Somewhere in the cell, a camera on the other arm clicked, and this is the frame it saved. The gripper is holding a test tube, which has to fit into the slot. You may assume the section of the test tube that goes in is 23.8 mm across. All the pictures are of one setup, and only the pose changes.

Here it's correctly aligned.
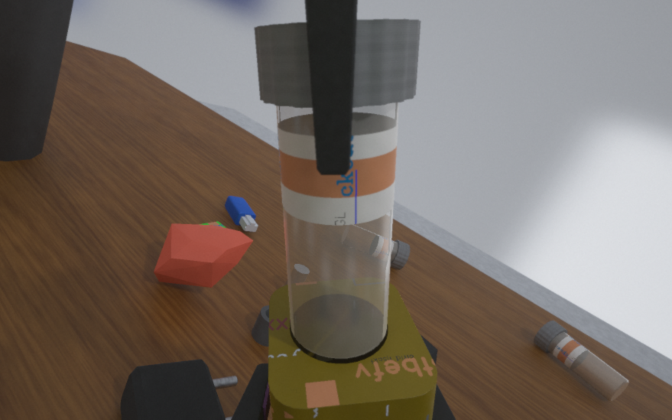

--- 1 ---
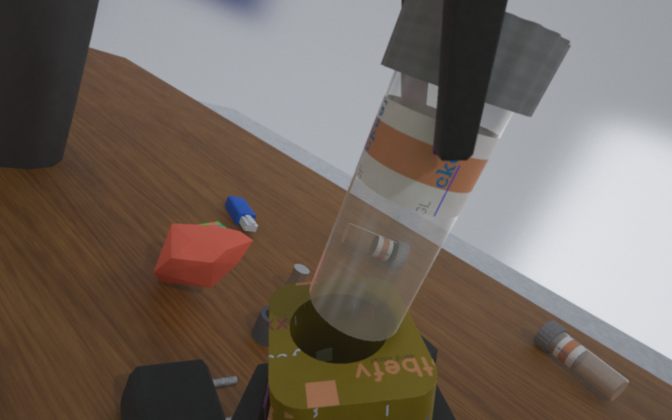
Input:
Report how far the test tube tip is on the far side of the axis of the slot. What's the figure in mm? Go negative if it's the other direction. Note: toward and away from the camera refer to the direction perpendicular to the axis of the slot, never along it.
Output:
2.5

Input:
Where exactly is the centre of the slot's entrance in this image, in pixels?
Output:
x=338, y=324

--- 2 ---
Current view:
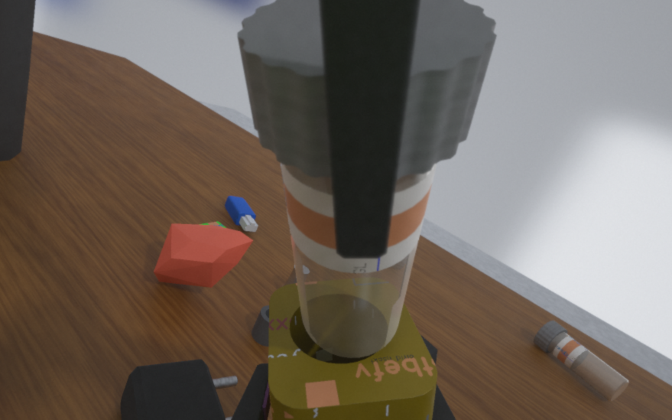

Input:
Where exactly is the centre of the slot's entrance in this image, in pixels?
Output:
x=338, y=324
